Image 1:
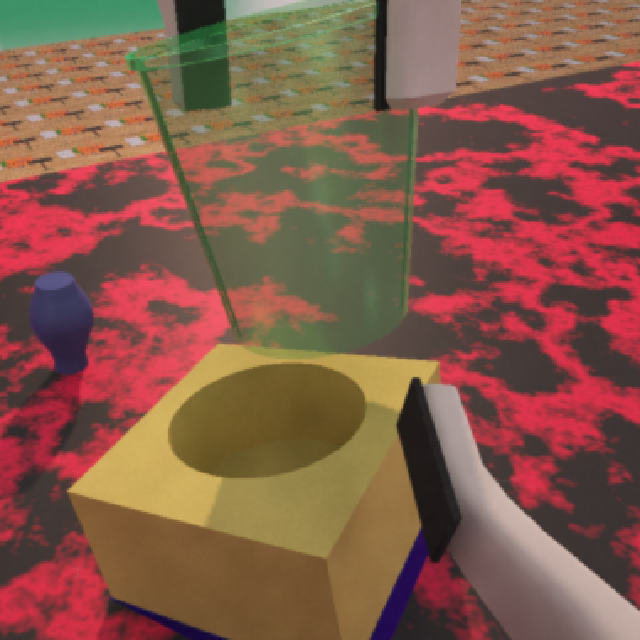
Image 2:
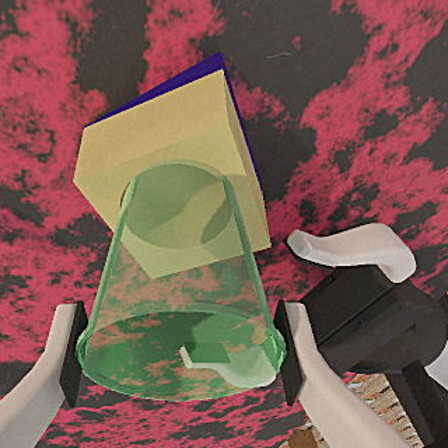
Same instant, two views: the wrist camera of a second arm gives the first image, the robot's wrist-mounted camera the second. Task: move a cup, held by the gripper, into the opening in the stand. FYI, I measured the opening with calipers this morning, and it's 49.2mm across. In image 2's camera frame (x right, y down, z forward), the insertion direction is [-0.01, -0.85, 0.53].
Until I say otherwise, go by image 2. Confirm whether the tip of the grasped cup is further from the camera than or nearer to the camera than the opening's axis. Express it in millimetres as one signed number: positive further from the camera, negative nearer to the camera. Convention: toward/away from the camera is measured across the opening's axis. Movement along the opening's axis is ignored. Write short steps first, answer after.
Image 2: tip at [180, 207], opening at [176, 211]
Image 1: tip at [318, 315], opening at [264, 414]
Let g be the gap along the axis, d the offset away from image 2's camera, and s the offset to the right in image 2
s ≈ 1.7 mm
In image 2 it looks -1.6 mm out along the axis: 0.69 g + 0.73 d = -1.6
In image 1 it looks 20.7 mm out along the axis: 0.84 g - 0.29 d - 0.46 s = 20.7
Solving: g = 18.7 mm, d = -19.9 mm
So: -19.9
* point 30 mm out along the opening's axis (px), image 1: [240, 304]
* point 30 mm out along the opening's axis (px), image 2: [176, 264]
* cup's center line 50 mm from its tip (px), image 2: [180, 322]
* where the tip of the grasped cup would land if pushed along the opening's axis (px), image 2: [180, 173]
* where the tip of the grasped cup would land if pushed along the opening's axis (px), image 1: [328, 380]
